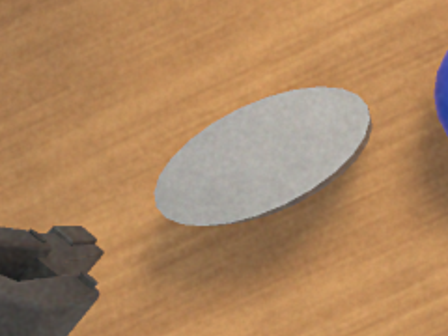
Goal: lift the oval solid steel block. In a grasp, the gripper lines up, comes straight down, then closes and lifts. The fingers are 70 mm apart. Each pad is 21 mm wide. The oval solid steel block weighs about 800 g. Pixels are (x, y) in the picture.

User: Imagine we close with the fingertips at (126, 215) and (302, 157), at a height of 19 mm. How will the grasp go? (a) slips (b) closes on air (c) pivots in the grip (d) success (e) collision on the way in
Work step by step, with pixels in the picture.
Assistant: Way in: a finger hits the oval solid steel block at (291, 124).
Answer: e
